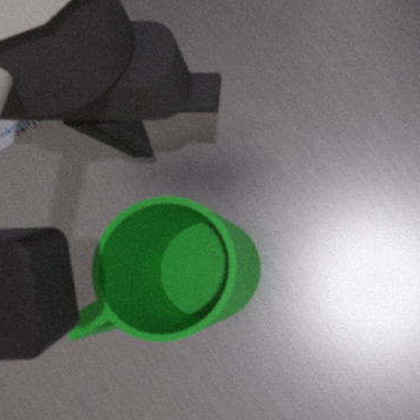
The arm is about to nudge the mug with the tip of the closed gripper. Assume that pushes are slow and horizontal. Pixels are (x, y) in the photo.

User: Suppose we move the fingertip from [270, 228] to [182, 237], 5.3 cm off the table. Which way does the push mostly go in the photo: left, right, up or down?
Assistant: left

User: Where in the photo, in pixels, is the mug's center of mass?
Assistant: [184, 274]

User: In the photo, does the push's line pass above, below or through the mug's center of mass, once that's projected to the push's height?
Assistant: Above it

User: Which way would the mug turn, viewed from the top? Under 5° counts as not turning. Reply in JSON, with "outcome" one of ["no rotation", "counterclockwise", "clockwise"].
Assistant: {"outcome": "counterclockwise"}
